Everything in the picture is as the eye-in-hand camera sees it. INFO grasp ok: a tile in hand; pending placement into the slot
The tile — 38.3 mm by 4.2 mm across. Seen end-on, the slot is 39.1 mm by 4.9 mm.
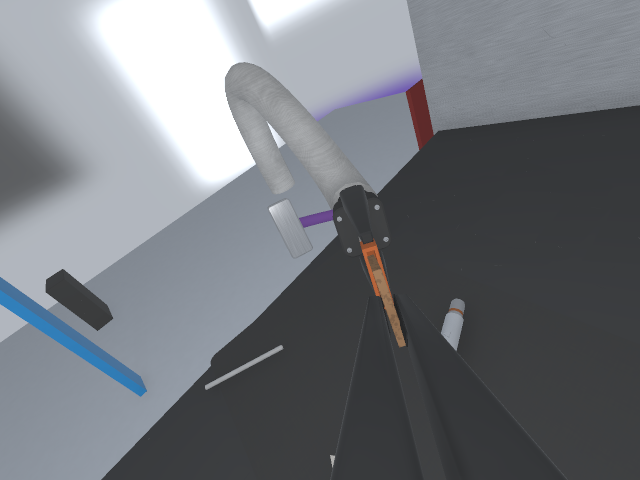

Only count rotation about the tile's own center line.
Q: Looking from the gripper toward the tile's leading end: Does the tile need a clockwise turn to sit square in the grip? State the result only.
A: Yes
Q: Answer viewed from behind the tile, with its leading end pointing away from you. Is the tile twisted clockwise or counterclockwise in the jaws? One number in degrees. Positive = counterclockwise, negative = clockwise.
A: 15
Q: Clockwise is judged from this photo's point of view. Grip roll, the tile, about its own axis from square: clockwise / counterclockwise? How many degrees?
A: Counterclockwise, 15°
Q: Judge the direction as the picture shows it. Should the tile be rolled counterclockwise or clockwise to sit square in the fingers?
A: Clockwise
